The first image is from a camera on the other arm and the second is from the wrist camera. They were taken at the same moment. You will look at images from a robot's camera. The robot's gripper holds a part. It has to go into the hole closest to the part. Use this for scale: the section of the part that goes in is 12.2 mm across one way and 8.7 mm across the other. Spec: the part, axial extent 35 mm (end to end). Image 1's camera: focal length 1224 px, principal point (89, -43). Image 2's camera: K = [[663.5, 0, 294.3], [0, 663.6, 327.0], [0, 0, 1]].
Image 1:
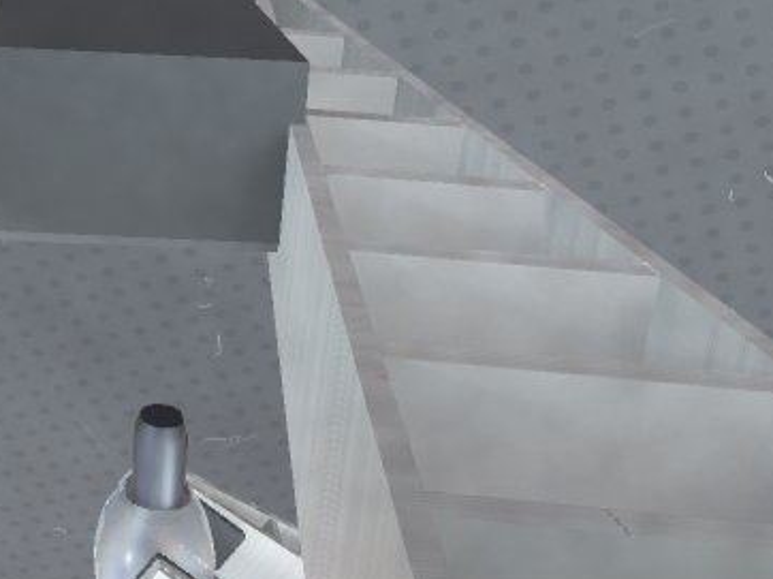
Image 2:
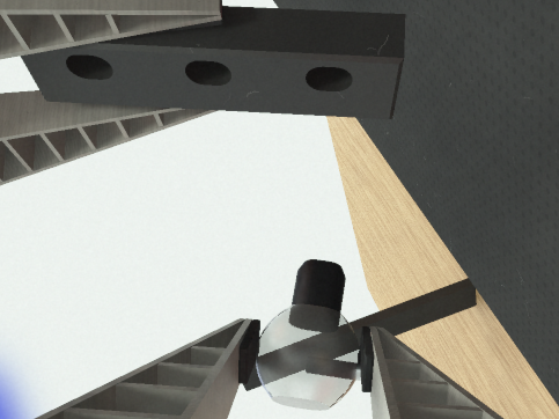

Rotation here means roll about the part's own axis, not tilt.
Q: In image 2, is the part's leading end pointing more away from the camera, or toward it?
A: away
